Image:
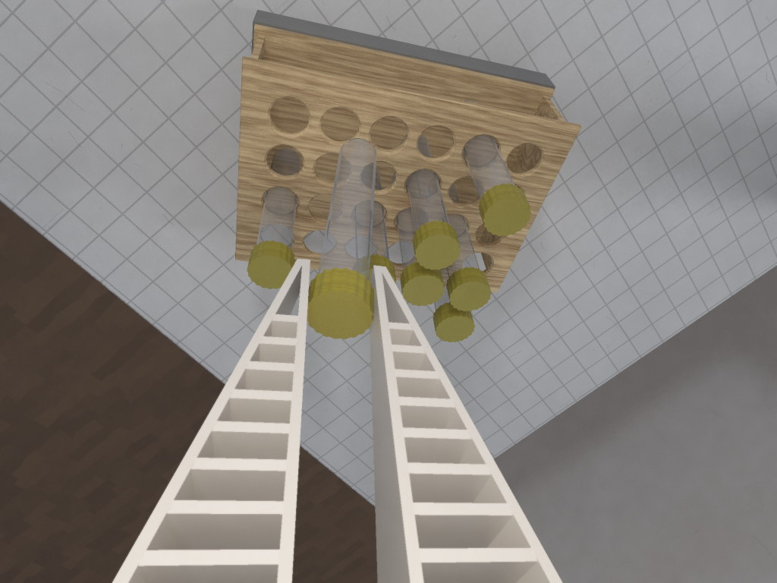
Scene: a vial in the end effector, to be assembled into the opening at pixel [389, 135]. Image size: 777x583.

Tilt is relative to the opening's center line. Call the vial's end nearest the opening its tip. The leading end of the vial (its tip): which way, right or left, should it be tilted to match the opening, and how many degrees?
Left, 5°
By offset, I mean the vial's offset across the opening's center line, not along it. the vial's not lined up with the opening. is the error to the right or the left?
to the left
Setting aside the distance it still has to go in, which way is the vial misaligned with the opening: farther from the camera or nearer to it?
Nearer
